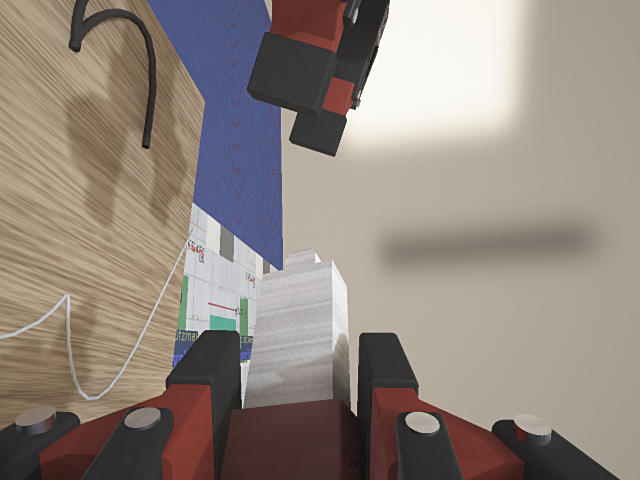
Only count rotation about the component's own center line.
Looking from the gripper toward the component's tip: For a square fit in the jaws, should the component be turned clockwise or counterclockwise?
clockwise
